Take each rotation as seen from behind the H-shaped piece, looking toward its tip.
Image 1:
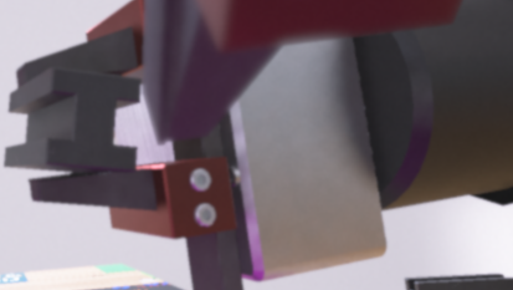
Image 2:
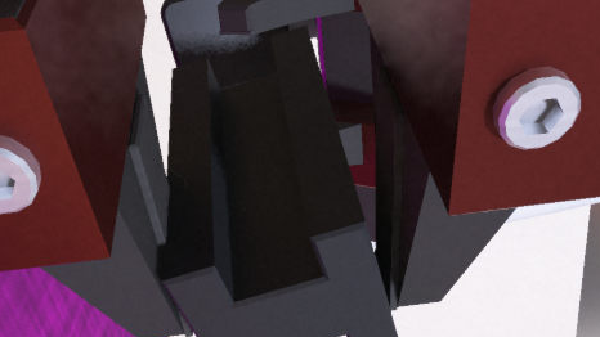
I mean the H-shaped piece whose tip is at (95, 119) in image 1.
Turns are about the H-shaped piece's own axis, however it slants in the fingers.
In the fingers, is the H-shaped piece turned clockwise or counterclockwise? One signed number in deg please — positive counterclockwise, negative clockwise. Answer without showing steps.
+12
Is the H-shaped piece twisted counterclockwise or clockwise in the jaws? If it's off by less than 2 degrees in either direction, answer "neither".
Counterclockwise
